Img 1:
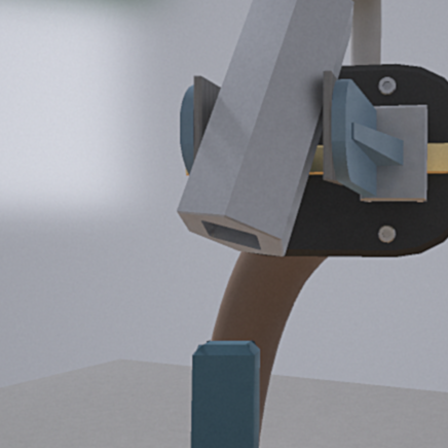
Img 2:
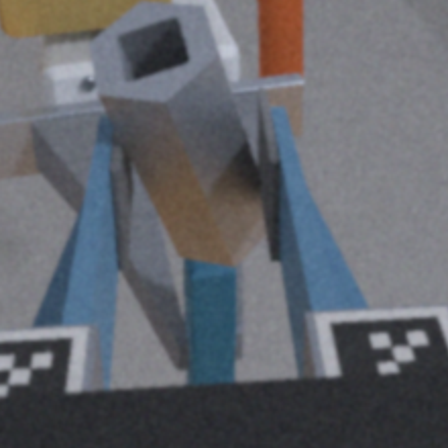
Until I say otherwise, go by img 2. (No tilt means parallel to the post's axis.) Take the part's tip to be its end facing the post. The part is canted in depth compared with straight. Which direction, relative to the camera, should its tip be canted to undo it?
Toward the camera
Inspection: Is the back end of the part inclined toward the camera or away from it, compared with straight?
The back end is inclined 15.4° toward the camera.
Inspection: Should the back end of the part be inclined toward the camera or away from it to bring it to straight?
The back end should be inclined 15.4° away from the camera.
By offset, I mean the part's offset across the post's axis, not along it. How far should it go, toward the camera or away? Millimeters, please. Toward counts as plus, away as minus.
-8.3 mm
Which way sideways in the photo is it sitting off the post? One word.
right
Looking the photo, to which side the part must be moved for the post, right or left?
Left
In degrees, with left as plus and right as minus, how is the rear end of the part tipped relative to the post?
+12.5°
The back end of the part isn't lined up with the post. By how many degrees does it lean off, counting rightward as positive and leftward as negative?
-12.5°
